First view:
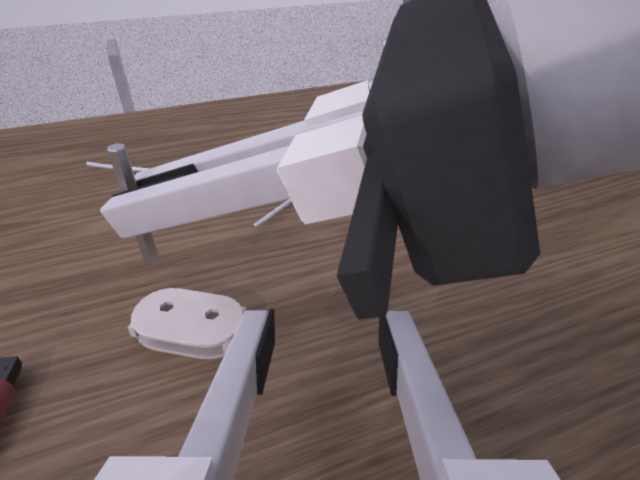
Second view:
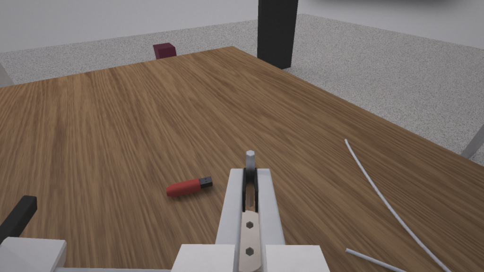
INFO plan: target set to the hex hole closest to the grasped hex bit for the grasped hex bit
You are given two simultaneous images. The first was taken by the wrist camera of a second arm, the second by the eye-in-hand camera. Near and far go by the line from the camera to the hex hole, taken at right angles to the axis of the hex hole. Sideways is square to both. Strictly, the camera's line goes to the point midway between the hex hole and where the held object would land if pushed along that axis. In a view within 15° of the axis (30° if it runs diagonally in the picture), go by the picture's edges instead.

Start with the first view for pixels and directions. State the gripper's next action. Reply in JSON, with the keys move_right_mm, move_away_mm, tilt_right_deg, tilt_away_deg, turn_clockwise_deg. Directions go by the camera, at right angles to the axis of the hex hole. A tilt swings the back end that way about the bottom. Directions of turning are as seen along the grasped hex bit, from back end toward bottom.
{"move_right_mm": 0.0, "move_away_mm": 0.0, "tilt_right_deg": 0, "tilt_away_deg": 0, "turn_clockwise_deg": 0}
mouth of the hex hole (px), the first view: [166, 306]
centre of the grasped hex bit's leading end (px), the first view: [152, 260]
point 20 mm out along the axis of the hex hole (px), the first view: [156, 274]
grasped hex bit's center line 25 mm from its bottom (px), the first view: [136, 210]
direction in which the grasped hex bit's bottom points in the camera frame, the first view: [0.00, 0.77, 0.63]
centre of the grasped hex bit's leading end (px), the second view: [249, 204]
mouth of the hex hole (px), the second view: [249, 224]
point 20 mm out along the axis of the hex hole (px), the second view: [249, 210]
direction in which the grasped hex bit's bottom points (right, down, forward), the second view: [0.00, 0.80, 0.60]
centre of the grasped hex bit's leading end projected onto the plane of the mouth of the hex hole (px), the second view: [249, 224]
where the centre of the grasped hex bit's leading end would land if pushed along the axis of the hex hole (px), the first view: [166, 306]
